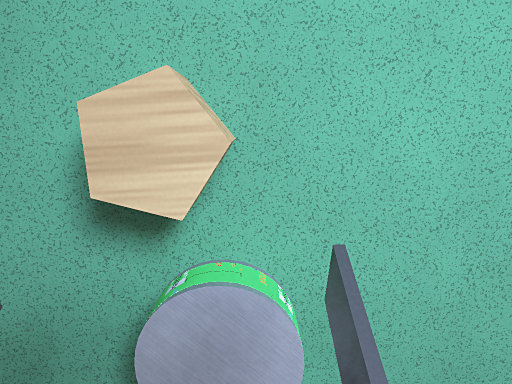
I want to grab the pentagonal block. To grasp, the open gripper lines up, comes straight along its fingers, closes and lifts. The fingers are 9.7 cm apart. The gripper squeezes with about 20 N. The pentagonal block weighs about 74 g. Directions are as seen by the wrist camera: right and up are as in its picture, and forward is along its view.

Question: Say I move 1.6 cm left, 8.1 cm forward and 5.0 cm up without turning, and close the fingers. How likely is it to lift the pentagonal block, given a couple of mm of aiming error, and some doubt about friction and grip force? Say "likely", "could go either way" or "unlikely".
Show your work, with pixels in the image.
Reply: Open fingertips: [73, 141] and [264, 138]
Their height above the table: 1.1 cm
Way in: clear.
The fingers overlap it by 4.1 cm from their tips.
Width at the pads: 6.2 cm
Once gripped, the pads press on it head-on.
Weight: about 74 g
Center of mass: [162, 144]
The pads can hold that.
Answer: likely
